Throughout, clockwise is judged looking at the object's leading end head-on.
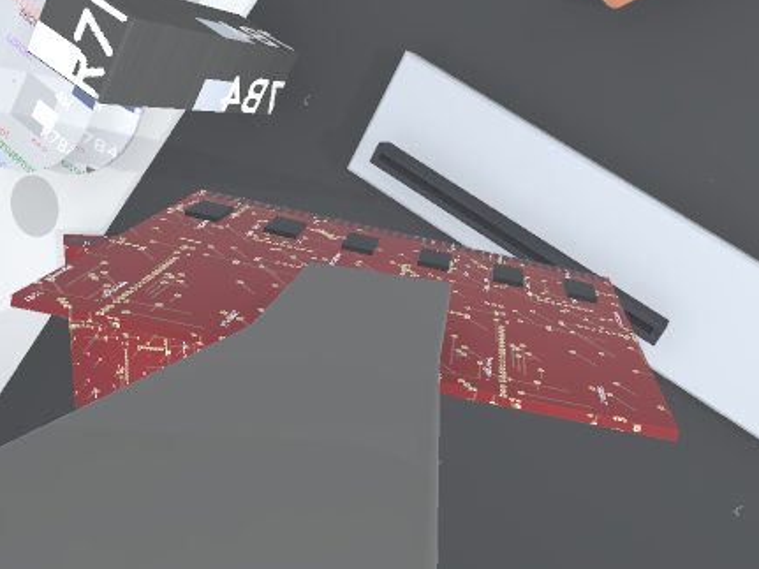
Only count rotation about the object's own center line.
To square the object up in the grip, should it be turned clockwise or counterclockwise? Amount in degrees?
Clockwise, 4 degrees
